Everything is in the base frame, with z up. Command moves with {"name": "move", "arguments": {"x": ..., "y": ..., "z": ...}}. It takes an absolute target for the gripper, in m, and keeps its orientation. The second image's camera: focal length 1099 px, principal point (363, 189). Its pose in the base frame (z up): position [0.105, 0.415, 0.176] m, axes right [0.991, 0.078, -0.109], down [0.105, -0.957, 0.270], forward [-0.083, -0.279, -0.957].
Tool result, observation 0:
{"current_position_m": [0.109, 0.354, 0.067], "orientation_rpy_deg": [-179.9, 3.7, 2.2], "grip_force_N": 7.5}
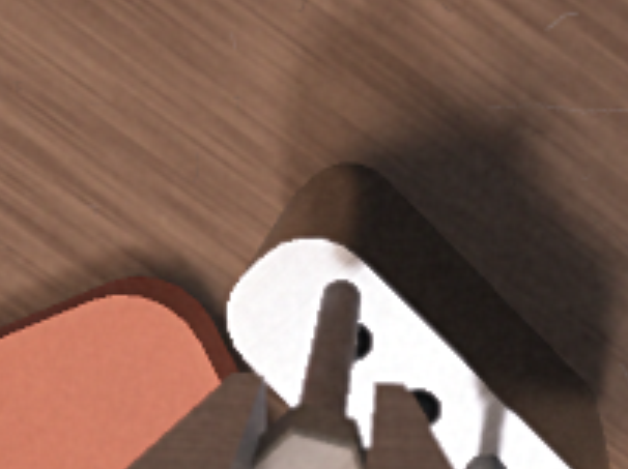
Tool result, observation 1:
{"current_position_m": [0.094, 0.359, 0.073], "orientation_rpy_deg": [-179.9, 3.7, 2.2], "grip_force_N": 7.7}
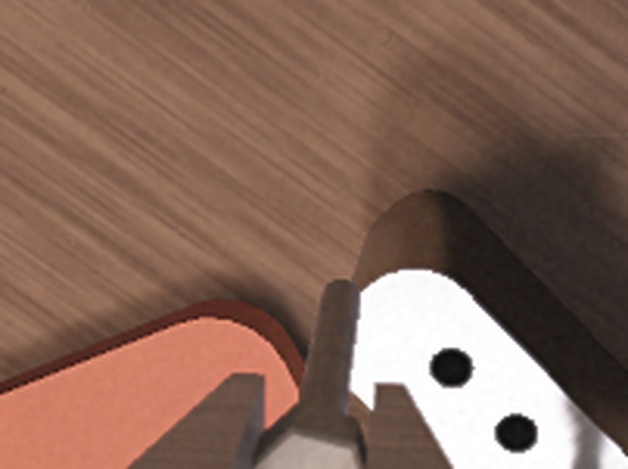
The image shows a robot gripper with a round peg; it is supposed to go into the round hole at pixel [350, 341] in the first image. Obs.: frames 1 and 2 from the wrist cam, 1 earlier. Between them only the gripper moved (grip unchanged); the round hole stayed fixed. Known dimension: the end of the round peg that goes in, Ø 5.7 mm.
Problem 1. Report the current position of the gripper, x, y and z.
[0.094, 0.359, 0.073]

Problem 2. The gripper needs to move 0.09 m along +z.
{"name": "move", "arguments": {"x": 0.094, "y": 0.359, "z": 0.163}}
